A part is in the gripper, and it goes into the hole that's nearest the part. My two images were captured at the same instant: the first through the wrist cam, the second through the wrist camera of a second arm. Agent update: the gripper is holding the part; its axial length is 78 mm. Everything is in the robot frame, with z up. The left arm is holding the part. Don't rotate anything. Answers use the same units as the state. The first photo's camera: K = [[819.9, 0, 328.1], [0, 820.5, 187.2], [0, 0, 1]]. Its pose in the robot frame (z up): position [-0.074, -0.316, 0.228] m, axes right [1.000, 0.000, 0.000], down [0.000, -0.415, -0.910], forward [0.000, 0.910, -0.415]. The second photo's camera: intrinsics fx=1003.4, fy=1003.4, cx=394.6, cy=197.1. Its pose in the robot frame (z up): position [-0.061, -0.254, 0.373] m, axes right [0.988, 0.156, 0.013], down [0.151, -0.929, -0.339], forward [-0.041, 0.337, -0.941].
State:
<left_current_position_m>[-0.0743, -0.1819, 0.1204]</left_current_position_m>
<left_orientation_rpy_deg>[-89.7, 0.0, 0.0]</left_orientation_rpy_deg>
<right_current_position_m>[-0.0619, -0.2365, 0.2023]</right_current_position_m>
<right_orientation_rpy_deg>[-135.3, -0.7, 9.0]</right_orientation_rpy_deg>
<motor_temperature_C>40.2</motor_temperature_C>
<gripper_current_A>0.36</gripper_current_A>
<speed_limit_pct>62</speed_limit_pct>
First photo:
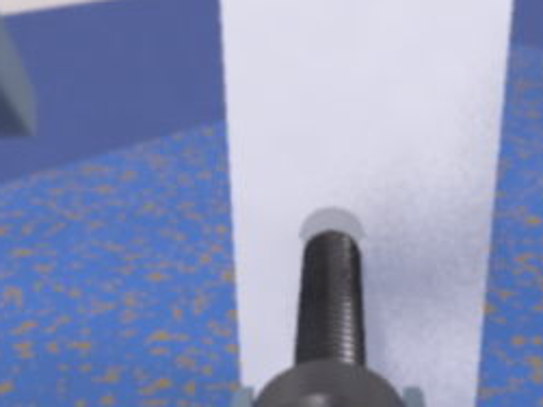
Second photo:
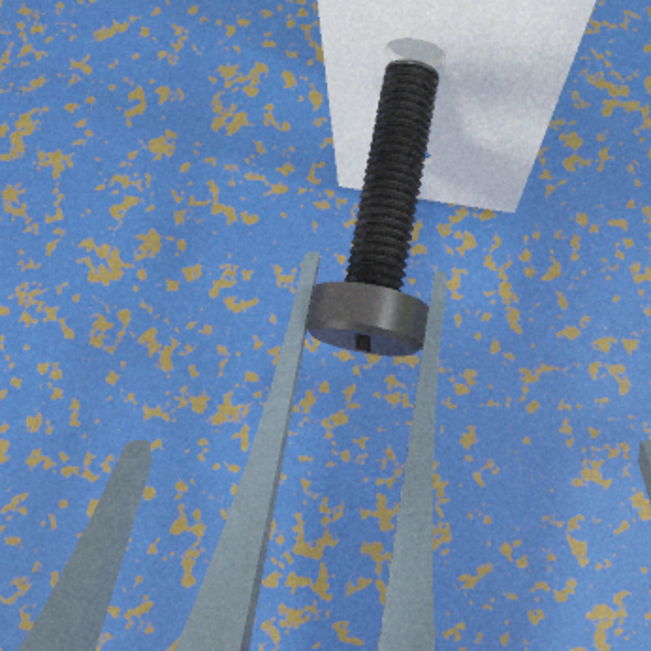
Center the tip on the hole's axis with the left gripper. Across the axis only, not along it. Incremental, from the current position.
[0.0001, 0.0000, 0.0037]
